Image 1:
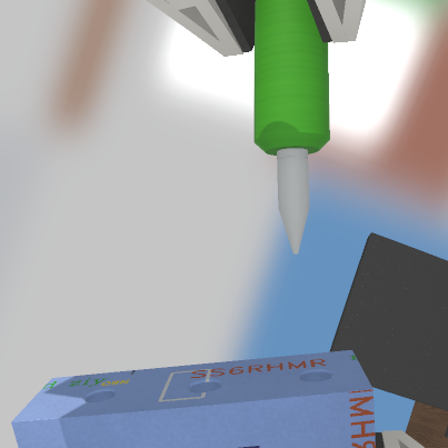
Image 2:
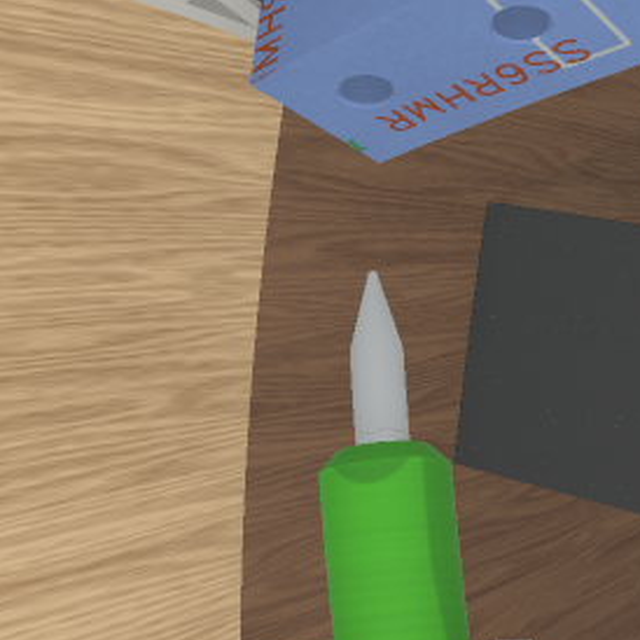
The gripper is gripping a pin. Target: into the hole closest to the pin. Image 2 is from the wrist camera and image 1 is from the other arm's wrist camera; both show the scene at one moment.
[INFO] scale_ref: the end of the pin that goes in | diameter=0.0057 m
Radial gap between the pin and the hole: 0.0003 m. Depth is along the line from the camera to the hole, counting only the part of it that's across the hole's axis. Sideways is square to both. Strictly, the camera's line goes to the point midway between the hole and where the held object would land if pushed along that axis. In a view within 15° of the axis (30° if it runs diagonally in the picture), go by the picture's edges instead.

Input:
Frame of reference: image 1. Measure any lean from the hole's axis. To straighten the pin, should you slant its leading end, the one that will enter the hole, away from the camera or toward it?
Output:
away
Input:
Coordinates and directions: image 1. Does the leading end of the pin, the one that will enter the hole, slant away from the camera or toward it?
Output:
toward
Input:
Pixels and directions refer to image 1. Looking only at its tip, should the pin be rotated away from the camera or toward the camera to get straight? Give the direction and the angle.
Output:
Away from the camera, 7°
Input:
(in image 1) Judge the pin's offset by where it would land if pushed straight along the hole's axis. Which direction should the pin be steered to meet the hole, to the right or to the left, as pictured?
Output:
It should be steered to the right.
